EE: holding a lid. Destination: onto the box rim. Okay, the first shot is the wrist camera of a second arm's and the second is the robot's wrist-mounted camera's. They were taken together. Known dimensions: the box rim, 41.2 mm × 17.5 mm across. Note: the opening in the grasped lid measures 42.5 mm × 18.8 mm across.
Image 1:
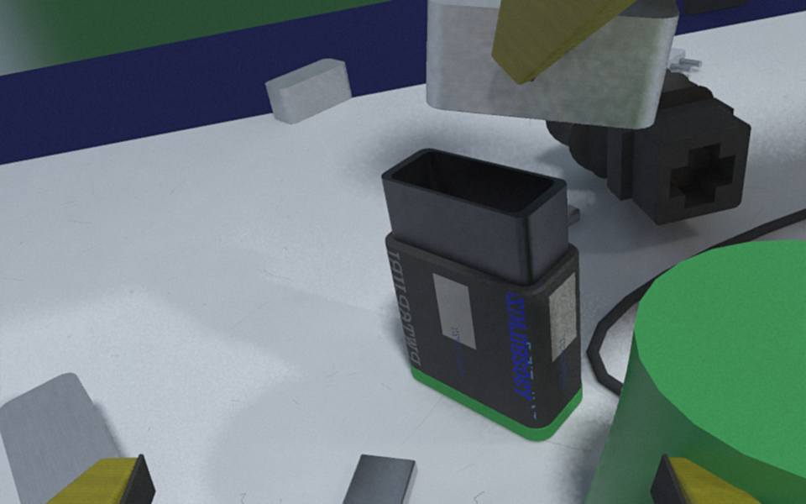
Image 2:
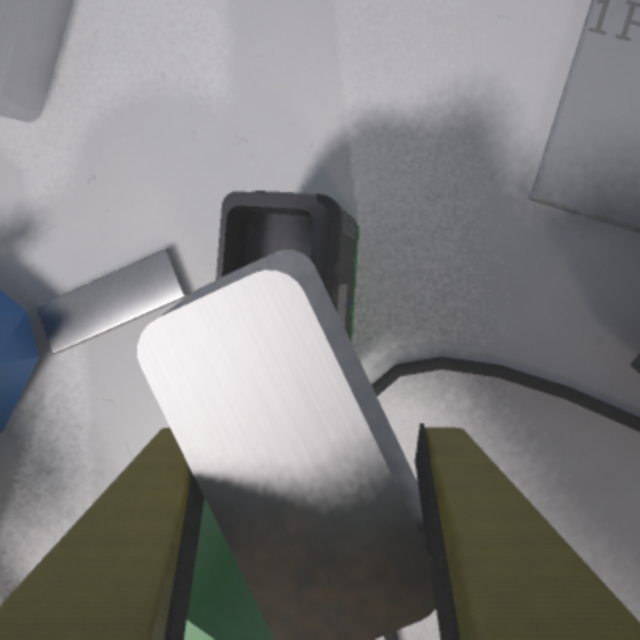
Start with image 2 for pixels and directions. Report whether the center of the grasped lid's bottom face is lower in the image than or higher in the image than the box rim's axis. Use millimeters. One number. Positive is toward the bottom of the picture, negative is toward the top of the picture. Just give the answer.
13.0
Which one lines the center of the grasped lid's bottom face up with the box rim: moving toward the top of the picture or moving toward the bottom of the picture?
up
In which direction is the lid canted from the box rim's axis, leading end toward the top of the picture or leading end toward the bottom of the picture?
up
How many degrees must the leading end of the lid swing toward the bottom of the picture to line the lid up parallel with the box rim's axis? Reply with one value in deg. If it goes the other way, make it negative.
8.4
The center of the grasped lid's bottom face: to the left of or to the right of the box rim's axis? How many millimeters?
9.7 mm right
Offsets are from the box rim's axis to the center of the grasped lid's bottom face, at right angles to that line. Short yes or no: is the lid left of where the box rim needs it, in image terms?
No
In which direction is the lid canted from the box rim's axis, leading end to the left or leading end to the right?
left
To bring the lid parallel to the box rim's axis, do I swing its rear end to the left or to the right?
left
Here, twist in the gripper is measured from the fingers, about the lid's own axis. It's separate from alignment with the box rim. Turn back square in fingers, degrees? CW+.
+25.5°
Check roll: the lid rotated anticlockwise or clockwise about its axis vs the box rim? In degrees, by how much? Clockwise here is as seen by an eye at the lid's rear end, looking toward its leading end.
28.7° anticlockwise
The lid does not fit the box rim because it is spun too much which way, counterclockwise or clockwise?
counterclockwise
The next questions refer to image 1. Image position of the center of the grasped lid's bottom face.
(538, 98)
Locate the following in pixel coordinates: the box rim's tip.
(468, 179)
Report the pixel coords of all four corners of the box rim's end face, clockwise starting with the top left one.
(376, 177), (424, 146), (571, 181), (524, 220)
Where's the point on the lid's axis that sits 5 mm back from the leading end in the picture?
(541, 75)
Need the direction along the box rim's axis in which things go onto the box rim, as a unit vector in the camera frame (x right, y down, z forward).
[0.16, 0.82, 0.54]
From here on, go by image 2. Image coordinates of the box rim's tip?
(262, 311)
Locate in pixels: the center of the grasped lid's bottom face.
(303, 408)
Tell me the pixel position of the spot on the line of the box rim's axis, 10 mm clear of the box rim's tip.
(249, 315)
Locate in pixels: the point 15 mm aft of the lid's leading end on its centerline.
(293, 450)
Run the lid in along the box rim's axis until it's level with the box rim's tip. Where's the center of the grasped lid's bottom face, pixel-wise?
(318, 389)
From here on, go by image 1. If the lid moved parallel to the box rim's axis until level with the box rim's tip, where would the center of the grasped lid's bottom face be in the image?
(542, 169)
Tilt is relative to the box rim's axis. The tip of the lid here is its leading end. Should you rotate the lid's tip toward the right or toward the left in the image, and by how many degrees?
Toward the right, 9.3°
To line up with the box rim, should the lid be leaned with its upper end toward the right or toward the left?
Its upper end should be leaned toward the left.
